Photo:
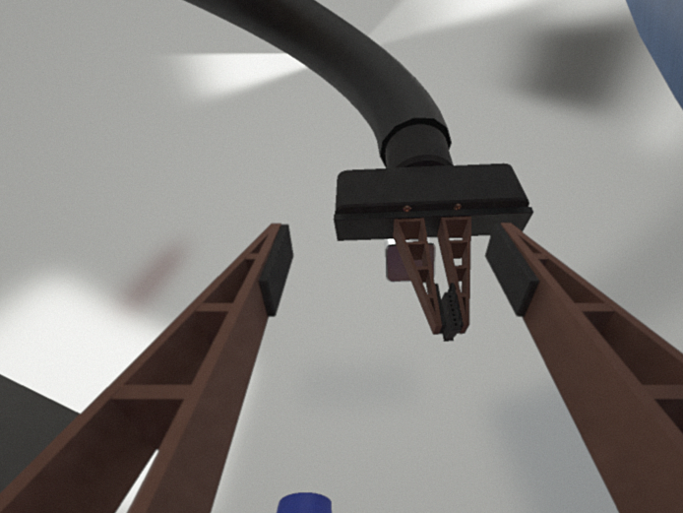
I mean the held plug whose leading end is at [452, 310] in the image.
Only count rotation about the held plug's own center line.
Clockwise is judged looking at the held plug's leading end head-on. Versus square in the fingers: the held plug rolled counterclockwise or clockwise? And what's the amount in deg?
Counterclockwise, 2°
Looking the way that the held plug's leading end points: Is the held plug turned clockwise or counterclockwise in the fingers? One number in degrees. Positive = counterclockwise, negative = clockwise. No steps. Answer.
-2
